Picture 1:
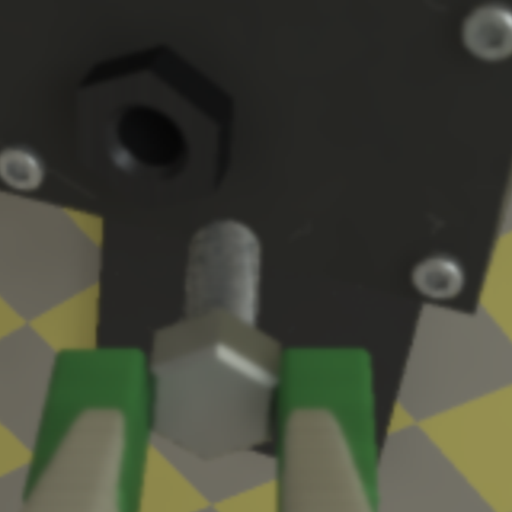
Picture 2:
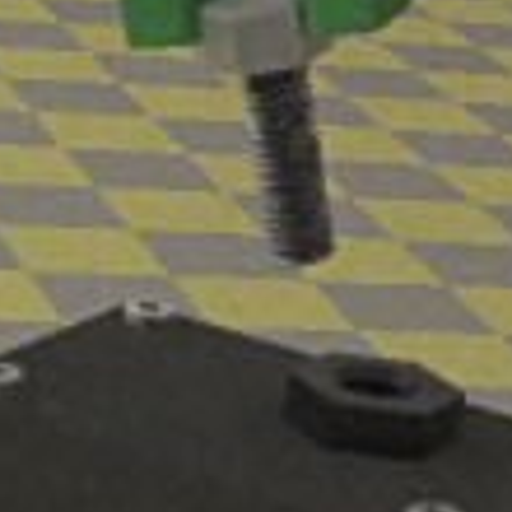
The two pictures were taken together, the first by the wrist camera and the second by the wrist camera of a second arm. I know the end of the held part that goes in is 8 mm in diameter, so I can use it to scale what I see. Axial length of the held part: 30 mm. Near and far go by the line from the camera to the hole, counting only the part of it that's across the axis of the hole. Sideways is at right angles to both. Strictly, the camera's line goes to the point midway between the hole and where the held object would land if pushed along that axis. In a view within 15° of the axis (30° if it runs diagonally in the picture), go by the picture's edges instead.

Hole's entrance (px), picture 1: [145, 143]
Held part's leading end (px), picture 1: [224, 249]
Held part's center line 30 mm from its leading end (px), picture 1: [212, 408]
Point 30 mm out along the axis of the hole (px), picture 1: [45, 302]
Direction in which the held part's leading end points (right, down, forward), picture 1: [0.00, -0.61, 0.79]
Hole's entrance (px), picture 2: [377, 381]
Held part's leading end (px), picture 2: [303, 256]
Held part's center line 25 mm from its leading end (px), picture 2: [268, 40]
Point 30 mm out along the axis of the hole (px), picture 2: [423, 119]
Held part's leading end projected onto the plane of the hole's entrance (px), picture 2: [289, 342]
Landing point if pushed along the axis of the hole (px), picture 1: [251, 197]
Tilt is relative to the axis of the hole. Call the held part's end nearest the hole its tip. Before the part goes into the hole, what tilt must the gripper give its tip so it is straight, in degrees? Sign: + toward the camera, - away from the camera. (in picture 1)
+14°
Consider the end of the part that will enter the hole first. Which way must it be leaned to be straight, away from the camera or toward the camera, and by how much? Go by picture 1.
Toward the camera, 14°
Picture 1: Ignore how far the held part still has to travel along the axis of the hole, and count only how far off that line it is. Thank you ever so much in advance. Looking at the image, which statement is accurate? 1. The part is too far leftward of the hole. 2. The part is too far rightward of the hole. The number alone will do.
2
